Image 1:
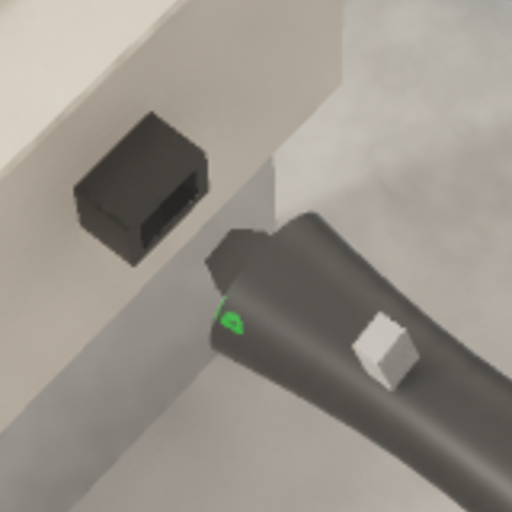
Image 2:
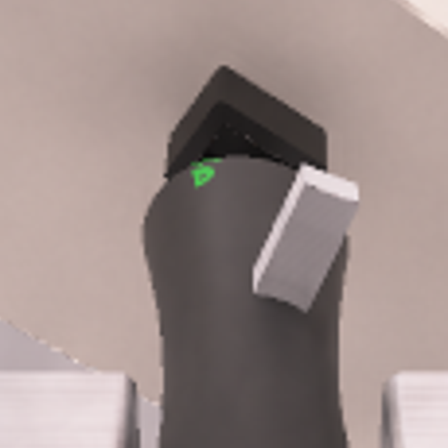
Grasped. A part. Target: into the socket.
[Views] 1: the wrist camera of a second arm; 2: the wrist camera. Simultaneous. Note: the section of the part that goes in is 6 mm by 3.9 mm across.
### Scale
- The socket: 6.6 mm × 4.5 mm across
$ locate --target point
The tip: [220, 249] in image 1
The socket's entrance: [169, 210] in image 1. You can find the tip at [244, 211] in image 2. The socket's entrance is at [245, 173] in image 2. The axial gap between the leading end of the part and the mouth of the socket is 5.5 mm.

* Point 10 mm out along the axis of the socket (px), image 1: [262, 281]
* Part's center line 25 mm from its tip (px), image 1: [462, 425]
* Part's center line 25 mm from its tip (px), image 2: [252, 408]
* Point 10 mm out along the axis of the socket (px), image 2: [243, 244]
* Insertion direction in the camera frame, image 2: [0.01, -0.64, 0.77]
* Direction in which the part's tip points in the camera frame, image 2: [-0.02, -0.60, 0.80]
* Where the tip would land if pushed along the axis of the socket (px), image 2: [246, 173]
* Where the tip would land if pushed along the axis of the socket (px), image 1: [169, 209]
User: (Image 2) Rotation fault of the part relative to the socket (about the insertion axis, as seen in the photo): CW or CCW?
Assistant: CCW
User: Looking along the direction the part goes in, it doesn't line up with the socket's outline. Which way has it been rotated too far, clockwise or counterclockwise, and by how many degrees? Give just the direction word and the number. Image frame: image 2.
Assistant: counterclockwise 12
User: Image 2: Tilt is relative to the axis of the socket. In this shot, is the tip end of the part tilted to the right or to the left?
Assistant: It's tilted to the left.
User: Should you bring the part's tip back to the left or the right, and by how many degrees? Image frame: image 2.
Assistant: The right, 2°
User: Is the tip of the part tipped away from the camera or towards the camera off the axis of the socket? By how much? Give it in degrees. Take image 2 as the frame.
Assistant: Away, 3°
